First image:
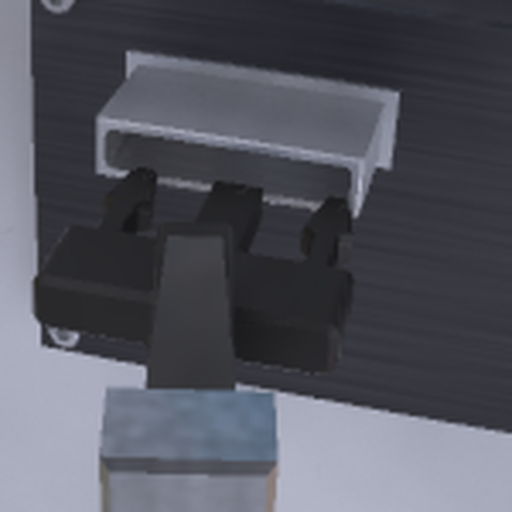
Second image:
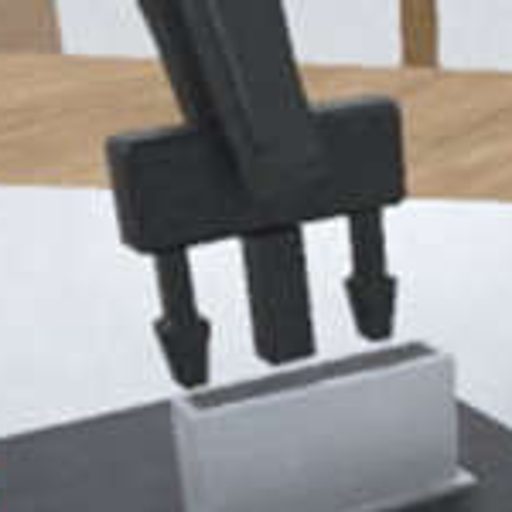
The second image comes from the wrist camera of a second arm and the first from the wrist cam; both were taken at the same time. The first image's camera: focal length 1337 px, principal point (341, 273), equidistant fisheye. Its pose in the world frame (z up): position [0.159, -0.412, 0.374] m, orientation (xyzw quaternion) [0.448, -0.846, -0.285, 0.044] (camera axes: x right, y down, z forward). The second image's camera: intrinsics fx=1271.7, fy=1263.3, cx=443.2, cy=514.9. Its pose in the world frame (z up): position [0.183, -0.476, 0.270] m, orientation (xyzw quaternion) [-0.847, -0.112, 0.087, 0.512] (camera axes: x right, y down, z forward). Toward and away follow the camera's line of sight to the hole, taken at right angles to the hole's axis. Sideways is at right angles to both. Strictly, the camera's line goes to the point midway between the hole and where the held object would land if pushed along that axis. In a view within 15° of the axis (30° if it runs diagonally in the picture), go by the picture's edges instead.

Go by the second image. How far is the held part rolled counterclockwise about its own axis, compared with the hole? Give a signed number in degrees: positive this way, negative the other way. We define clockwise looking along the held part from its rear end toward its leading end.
0

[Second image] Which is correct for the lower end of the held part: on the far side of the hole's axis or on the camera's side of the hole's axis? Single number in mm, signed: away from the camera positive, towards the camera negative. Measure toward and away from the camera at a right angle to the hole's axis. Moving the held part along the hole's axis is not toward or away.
2

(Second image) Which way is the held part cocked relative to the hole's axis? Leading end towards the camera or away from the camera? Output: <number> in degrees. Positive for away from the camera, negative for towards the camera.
0

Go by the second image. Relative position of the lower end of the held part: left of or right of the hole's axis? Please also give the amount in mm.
left, 4 mm

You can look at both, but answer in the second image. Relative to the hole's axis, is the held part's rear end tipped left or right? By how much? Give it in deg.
left, 1 degree

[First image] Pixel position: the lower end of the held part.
(239, 198)

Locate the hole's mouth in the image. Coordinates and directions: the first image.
(225, 167)

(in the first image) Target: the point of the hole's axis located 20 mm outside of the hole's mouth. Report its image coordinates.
(188, 235)

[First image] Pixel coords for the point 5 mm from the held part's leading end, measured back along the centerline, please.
(231, 215)

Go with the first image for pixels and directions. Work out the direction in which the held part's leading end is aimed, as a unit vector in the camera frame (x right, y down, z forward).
[0.16, -0.53, 0.83]

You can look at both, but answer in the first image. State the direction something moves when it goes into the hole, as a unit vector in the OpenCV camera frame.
[0.18, -0.52, 0.83]

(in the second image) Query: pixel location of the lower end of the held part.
(286, 358)

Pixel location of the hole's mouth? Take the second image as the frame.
(316, 373)

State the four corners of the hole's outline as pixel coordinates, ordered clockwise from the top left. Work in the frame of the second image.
(183, 395), (418, 340), (441, 353), (201, 411)

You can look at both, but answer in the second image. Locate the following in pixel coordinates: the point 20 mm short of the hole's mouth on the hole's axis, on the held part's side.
(304, 236)

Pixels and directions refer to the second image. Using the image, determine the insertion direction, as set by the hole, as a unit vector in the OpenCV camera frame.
[0.03, 0.89, 0.46]

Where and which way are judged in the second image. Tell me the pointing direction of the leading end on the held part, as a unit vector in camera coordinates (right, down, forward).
[0.05, 0.88, 0.46]

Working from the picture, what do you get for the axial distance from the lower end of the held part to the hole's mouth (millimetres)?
2 mm

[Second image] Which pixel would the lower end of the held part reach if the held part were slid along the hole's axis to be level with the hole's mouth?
(287, 370)

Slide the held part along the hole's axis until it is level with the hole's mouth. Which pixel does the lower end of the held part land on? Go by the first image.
(242, 192)

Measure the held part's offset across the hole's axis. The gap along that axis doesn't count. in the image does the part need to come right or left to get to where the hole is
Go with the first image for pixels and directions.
left

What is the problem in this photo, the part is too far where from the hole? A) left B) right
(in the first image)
B
